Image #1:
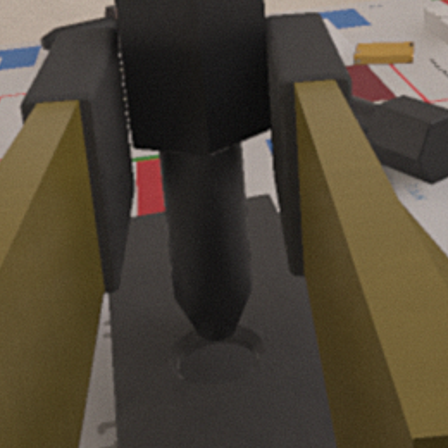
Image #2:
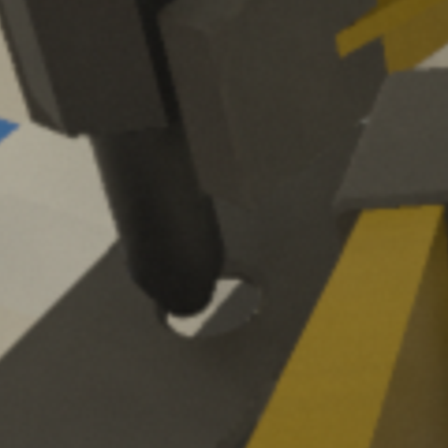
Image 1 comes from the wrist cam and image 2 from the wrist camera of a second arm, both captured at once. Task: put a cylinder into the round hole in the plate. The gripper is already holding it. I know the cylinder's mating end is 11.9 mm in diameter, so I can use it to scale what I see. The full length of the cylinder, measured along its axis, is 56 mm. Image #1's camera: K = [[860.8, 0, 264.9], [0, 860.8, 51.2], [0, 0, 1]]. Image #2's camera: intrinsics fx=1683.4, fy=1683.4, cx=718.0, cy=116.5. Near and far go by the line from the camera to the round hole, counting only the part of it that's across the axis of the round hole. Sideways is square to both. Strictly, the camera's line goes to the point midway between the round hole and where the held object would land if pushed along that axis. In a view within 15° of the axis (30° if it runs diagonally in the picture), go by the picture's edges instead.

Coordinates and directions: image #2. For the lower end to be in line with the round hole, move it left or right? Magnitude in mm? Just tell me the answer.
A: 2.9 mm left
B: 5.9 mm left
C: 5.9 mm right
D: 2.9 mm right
D

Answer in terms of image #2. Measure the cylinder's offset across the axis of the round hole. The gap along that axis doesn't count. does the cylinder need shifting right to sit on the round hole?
yes

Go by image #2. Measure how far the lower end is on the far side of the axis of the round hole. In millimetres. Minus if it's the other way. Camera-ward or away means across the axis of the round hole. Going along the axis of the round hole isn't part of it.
-1.8

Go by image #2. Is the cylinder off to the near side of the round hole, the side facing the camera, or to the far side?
near

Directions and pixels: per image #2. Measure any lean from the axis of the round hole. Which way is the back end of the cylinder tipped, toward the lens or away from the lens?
Away from the lens

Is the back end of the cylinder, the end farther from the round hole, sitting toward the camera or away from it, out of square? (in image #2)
Away from it
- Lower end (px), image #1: (216, 329)
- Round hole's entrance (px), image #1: (216, 352)
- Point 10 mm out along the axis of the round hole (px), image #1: (209, 293)
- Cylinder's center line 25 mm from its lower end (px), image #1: (203, 181)
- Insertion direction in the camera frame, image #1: [0.08, 0.95, 0.29]
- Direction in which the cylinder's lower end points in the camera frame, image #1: [0.06, 0.95, 0.32]
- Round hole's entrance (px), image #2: (211, 296)
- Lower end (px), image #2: (189, 303)
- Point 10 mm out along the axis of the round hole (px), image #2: (195, 239)
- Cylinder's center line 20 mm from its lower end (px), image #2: (155, 179)
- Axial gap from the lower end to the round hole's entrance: 1.7 mm
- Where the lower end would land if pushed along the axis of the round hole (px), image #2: (191, 312)
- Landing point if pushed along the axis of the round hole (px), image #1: (217, 338)

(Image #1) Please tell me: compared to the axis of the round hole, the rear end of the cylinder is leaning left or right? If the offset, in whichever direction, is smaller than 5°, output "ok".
ok

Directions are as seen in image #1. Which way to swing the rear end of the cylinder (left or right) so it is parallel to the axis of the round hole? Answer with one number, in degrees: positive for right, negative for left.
-1
